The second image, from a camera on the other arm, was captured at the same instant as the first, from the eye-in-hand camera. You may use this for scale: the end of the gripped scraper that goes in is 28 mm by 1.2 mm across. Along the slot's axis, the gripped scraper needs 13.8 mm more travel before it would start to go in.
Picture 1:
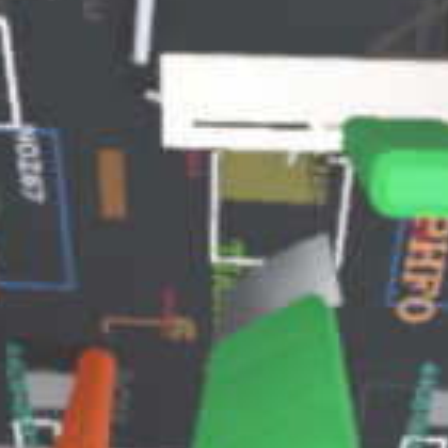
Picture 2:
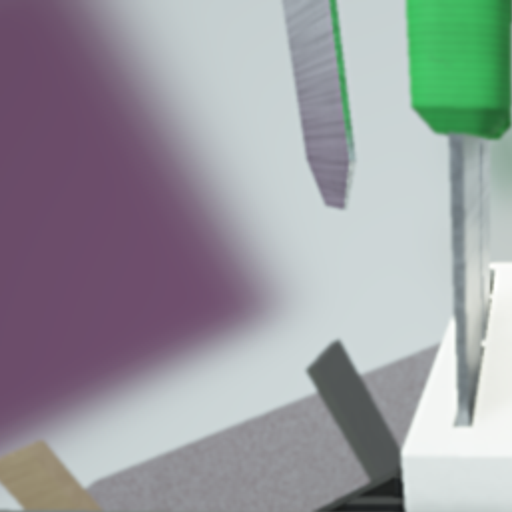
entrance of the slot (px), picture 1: [252, 125]
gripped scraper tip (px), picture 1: [274, 258]
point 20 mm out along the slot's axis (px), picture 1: [250, 131]
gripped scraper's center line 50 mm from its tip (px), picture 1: [273, 315]
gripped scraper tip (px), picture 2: [335, 208]
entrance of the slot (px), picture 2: [490, 280]
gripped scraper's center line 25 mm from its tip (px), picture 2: [313, 48]
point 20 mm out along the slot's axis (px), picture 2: [489, 173]
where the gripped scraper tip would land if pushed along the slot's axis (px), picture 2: [343, 283]
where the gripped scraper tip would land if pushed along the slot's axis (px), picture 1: [275, 247]

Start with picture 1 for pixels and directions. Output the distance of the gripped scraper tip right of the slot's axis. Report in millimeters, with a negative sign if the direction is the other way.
5

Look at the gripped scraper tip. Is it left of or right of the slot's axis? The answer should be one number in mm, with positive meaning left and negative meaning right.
-5

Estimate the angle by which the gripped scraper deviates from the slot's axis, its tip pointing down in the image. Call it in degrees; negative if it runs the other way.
-2.0

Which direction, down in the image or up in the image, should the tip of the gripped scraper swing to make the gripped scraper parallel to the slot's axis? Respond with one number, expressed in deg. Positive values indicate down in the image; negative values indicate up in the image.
2.0

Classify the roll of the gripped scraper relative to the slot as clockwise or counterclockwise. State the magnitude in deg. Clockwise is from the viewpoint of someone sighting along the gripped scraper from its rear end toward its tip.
counterclockwise, 30.5°

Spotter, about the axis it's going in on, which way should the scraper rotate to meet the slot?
Clockwise

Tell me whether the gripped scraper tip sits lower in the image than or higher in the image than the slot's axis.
lower

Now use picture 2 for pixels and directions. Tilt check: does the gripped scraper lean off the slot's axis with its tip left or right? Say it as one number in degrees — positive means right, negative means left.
2.0
